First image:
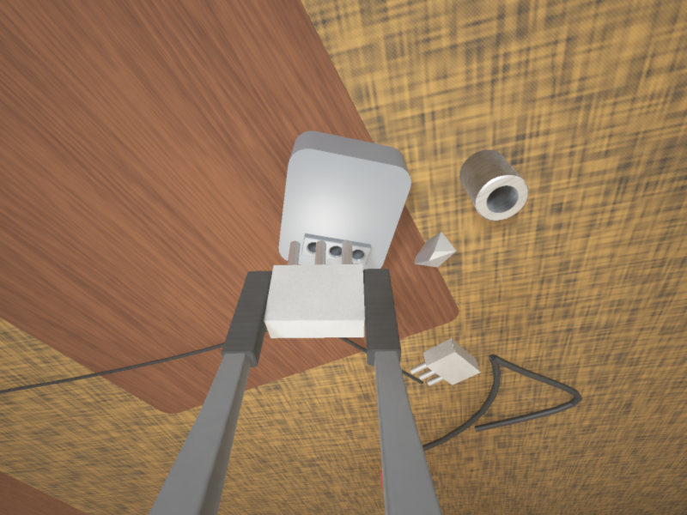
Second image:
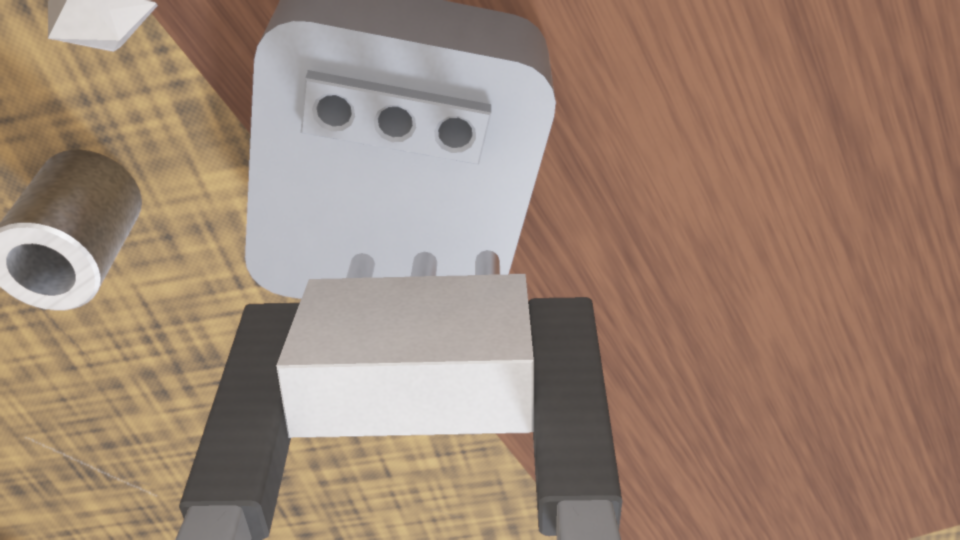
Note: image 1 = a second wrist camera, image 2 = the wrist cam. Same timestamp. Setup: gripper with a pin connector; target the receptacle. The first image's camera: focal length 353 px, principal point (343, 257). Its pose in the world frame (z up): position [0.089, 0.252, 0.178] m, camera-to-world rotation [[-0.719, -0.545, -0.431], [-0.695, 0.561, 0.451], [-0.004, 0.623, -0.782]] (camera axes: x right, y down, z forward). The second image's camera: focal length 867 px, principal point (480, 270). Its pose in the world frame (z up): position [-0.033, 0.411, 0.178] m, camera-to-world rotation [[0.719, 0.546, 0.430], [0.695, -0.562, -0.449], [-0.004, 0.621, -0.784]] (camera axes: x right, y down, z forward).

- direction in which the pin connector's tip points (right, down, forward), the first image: [0.01, -0.76, 0.65]
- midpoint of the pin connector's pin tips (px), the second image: (425, 262)
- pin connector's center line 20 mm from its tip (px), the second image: (418, 315)
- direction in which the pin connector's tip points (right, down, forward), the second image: [0.00, -0.46, 0.89]
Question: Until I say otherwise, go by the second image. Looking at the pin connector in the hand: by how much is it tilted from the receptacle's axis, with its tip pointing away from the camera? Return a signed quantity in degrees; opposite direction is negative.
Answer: 10.6
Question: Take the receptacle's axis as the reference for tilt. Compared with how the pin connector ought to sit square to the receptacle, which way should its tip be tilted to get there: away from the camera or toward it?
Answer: Toward it
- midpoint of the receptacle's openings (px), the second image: (394, 123)
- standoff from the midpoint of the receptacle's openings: 19.3 mm
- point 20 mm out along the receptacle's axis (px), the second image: (385, 178)
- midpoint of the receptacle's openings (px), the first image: (336, 251)
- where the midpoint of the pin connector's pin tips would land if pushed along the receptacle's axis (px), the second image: (430, 206)
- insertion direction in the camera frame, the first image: [0.00, -0.62, 0.78]
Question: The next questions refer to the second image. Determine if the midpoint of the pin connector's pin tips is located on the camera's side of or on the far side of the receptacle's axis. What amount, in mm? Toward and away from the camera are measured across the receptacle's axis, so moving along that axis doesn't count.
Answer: 18.3 mm to the far side
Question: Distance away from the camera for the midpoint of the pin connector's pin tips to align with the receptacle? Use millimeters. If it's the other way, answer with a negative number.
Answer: -18.3
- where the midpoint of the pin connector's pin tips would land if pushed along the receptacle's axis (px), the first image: (323, 221)
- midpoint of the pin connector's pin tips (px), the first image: (321, 243)
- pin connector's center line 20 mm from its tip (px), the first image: (319, 278)
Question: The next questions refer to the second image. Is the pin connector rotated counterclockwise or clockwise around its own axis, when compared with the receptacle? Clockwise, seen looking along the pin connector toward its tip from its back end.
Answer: counterclockwise
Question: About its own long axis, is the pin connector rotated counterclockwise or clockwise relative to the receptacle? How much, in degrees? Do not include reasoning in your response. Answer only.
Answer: 13.3 degrees counterclockwise
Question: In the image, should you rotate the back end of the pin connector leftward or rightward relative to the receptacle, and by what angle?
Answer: Rightward, 1.5°
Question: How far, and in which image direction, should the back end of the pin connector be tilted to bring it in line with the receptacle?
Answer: 1.5° to the right
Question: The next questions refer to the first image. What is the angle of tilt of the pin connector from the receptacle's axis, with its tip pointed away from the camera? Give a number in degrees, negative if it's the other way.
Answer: -10.7
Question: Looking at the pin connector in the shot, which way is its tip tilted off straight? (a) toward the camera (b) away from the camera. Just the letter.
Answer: a
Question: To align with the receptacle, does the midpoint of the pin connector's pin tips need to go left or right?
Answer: right
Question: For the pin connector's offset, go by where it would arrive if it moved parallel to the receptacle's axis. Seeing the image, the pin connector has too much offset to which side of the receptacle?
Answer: The left
